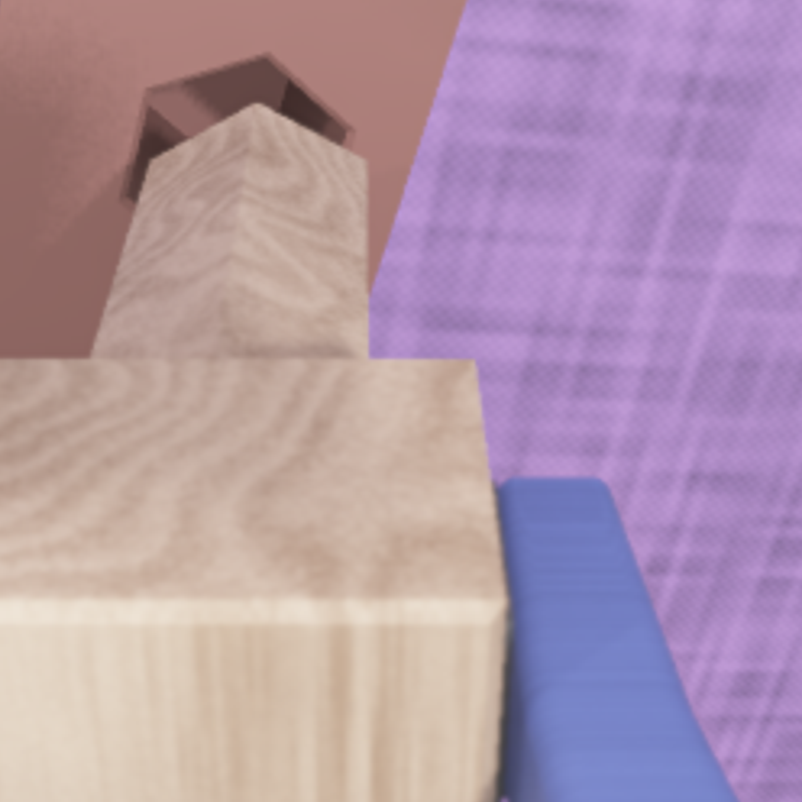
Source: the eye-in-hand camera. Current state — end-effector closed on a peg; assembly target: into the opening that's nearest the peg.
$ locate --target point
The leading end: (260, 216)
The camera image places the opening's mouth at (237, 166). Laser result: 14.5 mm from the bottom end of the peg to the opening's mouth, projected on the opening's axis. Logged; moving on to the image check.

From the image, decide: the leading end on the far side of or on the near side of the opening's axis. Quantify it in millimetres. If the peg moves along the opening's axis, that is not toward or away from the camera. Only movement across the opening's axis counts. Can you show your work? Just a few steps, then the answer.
Leading end at (260, 216), opening at (237, 166)
Gap along the axis ≈ 14.5 mm
Pushed straight in, it lands at (248, 167)
Its miss has a component of 3.1 px to the far side
Scale that way ≈ 6.8 px/mm
Offset = 3.1 / 6.8 = 0.5 mm
Answer: 0.5 mm to the far side
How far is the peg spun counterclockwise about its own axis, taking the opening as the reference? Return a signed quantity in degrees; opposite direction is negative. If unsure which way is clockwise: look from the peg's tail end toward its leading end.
16
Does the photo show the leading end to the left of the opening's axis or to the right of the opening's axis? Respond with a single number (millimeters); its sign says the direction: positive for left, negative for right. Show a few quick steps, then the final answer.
Leading end at (260, 216), opening at (237, 166)
Gap along the axis ≈ 14.5 mm
Pushed straight in, it lands at (248, 167)
Its miss has a component of 10.2 px right
Scale that way ≈ 7.53 px/mm
Offset = 10.2 / 7.53 = 1.4 mm
Answer: -1.4
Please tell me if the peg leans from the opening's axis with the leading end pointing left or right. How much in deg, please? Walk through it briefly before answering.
Leading end at (260, 216)
50 mm back along its center line: (229, 450)
If it were straight, that would be at (319, 452)
The difference has a component of 87.2 px left
At about 10.52 px/mm, that's 87.2 / 10.52 = 8.3 mm
Its tail end leans asin(8.3 / 50) = 10° that way, so its leading end points right
Answer: 10° right
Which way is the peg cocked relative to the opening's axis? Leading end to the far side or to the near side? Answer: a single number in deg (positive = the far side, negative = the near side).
3
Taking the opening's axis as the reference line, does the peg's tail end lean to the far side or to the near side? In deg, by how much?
3° to the near side
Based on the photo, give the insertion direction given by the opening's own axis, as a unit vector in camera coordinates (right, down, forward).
[-0.17, -0.49, 0.86]
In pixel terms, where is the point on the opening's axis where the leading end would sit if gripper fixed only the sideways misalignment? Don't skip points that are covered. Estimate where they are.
(249, 216)
